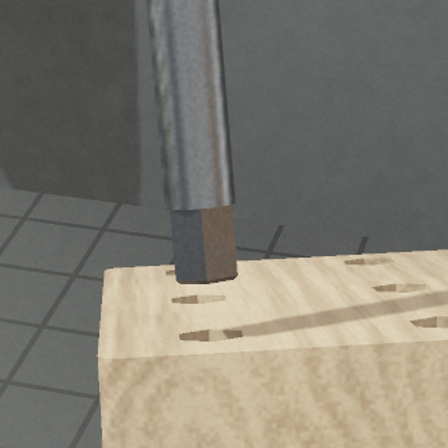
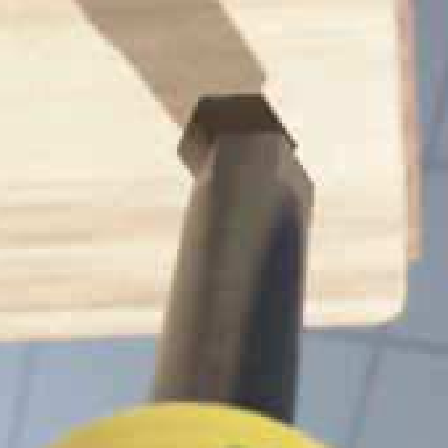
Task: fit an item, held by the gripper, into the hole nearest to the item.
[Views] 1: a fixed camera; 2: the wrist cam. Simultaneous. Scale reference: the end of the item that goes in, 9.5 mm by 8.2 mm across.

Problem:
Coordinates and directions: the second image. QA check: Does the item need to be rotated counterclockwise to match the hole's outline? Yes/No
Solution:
Yes
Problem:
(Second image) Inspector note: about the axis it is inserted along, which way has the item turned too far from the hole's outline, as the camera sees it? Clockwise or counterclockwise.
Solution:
clockwise
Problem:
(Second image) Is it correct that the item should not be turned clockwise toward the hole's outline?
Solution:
Yes
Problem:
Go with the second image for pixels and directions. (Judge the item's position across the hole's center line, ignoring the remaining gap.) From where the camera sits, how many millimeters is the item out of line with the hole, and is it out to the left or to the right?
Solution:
1.9 mm, to the right
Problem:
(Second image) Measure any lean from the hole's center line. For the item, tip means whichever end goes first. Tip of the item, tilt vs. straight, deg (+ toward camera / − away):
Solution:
2°
